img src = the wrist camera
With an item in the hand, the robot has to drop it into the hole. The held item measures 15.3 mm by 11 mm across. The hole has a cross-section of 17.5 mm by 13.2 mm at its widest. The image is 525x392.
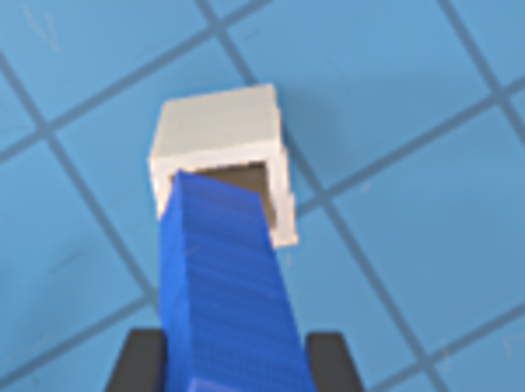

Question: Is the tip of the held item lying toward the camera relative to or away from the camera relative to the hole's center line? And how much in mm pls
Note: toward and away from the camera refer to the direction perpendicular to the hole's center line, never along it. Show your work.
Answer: Tip at (208, 207), hole at (223, 202)
Gap along the axis ≈ 2.1 mm
Pushed straight in, it lands at (208, 204)
Its miss has a component of 3.1 px away from the camera
Scale that way ≈ 5.29 px/mm
Offset = 3.1 / 5.29 = 0.6 mm
So: away, 0.6 mm
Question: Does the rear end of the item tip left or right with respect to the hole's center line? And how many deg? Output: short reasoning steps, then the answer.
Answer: Tip at (208, 207)
50 mm back along its center line: (224, 315)
If it were straight, that would be at (199, 319)
The difference has a component of 24.4 px right
At about 7.09 px/mm, that's 24.4 / 7.09 = 3.4 mm
Its rear end leans asin(3.4 / 50) = 4° that way, so its tip points left
So: right, 4°
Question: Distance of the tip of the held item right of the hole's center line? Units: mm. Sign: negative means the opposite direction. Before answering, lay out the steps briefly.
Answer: Tip at (208, 207), hole at (223, 202)
Gap along the axis ≈ 2.1 mm
Pushed straight in, it lands at (208, 204)
Its miss has a component of 14.9 px left
Scale that way ≈ 5.48 px/mm
Offset = 14.9 / 5.48 = 2.7 mm
So: -2.7
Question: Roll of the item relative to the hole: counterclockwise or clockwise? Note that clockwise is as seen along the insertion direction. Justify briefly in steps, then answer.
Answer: Across its tip, its midline runs from (171, 195) to (245, 219)
Matched to the hole, that would run from (169, 214) to (247, 200)
So it's rolled about 29° clockwise
So: clockwise
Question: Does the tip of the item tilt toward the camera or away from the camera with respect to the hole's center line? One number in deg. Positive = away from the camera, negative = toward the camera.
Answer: +1
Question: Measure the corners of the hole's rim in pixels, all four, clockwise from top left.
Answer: (170, 175), (265, 159), (276, 228), (182, 243)
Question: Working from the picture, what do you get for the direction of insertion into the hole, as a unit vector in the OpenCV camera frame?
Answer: [0.04, -0.13, 0.99]
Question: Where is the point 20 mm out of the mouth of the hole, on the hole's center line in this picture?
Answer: (222, 239)
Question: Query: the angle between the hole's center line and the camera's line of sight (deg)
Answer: 18°
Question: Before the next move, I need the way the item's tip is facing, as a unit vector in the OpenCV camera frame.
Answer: [-0.03, -0.12, 0.99]
